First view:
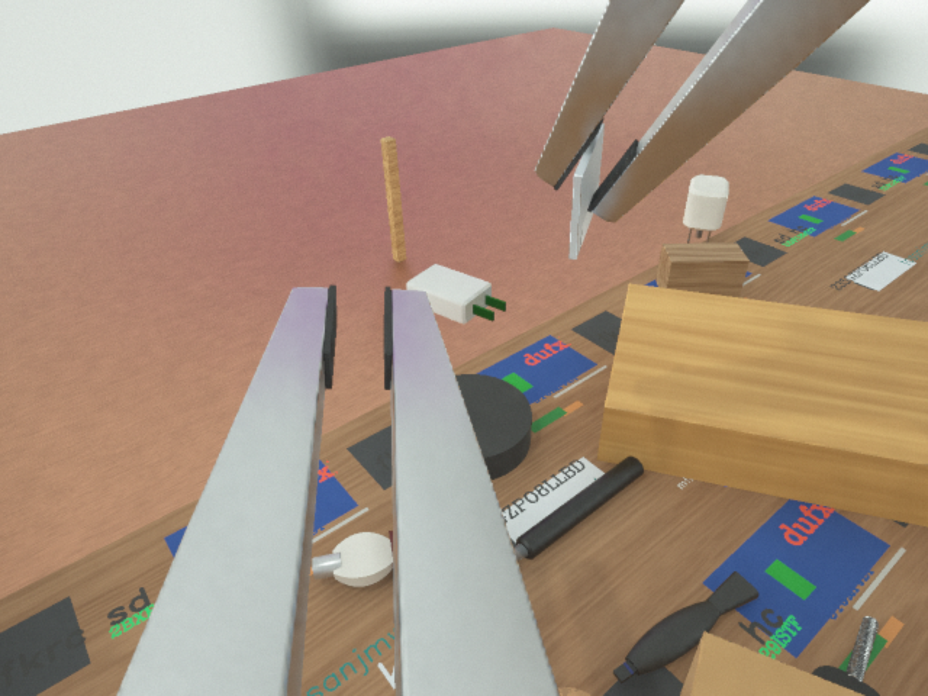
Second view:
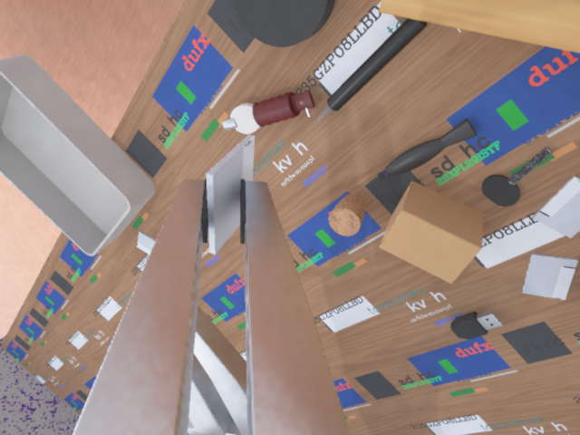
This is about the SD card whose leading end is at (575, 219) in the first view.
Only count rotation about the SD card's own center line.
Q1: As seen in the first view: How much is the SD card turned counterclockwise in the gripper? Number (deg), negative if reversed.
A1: 30
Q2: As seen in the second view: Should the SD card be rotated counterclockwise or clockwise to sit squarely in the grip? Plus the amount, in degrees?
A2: 30 degrees counterclockwise
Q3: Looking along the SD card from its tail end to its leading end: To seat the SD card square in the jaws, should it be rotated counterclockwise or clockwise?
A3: Counterclockwise
